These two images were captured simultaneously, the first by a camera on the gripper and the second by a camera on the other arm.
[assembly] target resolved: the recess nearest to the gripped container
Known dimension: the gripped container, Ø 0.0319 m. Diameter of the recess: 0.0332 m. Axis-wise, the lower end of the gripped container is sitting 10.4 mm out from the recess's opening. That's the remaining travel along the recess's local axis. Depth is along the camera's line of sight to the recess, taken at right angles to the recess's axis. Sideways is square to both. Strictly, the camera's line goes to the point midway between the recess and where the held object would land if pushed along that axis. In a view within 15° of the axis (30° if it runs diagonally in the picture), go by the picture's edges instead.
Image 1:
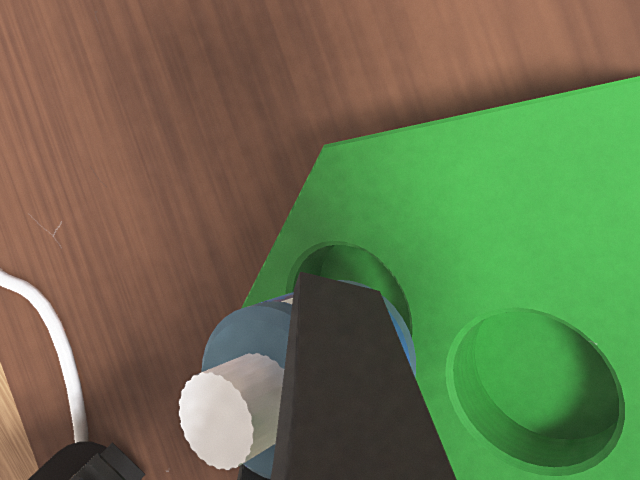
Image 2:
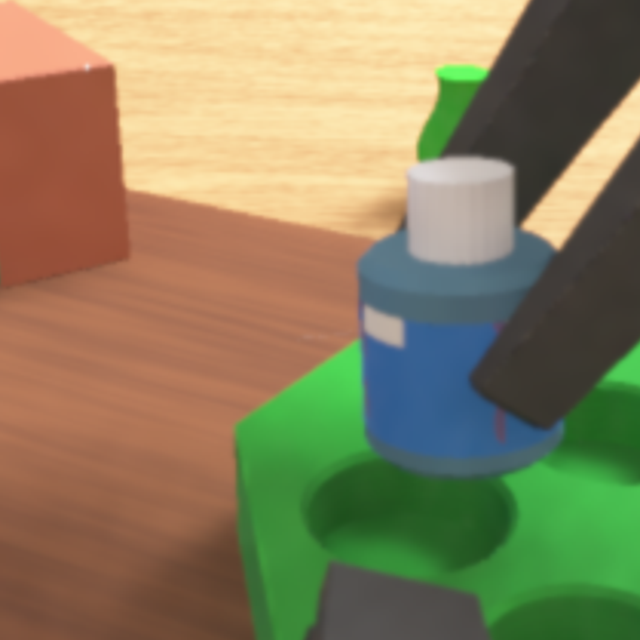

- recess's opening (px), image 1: (344, 314)
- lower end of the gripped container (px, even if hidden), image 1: (352, 351)
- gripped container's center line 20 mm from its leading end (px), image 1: (300, 377)
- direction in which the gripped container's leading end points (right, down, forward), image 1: [0.55, -0.10, 0.83]
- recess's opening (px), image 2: (409, 506)
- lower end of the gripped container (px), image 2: (463, 440)
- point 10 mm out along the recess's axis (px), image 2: (411, 454)
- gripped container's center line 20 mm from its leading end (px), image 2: (461, 324)
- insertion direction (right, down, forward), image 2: [-0.02, 0.87, 0.48]
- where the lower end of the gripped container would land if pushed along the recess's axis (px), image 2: (460, 493)
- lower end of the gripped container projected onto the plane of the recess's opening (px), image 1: (376, 334)

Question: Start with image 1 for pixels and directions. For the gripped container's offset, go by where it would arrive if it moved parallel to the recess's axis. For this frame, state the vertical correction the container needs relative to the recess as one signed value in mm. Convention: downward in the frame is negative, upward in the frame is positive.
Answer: +7.9 mm

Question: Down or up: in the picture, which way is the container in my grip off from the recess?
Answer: down

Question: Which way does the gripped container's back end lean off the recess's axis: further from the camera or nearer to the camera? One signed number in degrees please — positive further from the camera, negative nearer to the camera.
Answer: -7

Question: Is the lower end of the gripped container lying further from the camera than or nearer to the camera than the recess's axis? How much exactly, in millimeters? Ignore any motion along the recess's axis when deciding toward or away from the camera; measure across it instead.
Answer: 4.9 mm nearer

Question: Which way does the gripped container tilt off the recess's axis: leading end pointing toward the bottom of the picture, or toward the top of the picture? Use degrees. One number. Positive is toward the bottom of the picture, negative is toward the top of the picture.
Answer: 4

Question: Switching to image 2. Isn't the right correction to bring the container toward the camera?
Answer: Yes

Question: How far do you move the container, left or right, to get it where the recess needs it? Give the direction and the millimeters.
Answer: 8.2 mm left
